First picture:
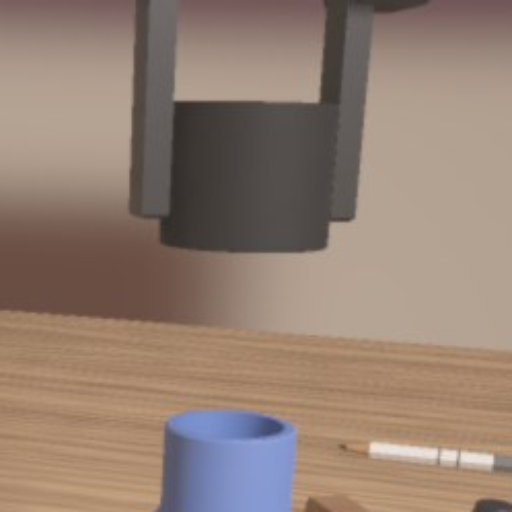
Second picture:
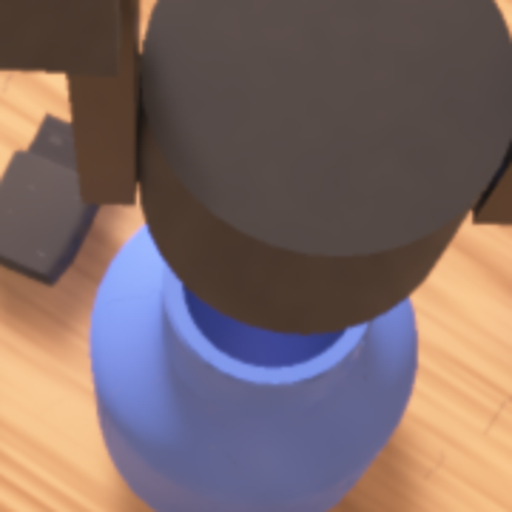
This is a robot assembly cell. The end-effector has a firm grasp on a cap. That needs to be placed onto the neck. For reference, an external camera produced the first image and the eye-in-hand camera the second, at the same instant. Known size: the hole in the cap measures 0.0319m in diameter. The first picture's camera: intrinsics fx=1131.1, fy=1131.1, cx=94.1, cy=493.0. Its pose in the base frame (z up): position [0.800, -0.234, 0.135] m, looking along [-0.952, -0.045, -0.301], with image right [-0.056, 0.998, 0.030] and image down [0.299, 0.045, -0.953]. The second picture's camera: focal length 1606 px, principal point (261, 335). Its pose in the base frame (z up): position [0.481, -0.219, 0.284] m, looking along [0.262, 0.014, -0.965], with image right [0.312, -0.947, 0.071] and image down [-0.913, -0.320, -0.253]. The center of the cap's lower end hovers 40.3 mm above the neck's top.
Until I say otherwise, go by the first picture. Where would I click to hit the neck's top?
(230, 424)

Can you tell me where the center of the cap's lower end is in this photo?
(242, 244)

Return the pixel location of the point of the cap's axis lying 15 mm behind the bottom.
(246, 173)

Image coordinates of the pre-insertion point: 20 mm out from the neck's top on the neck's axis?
(236, 337)

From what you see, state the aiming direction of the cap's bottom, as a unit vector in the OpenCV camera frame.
[-0.02, 0.95, 0.30]

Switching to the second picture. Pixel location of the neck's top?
(271, 280)

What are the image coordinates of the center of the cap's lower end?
(299, 179)

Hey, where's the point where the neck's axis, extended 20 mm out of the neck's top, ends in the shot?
(284, 235)

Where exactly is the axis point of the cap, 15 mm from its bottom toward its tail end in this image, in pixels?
(314, 129)

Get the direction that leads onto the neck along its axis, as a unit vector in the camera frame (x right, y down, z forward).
[-0.07, 0.25, 0.96]

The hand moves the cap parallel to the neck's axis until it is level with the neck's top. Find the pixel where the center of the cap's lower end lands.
(271, 281)

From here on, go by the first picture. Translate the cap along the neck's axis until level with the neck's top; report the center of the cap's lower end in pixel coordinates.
(230, 424)
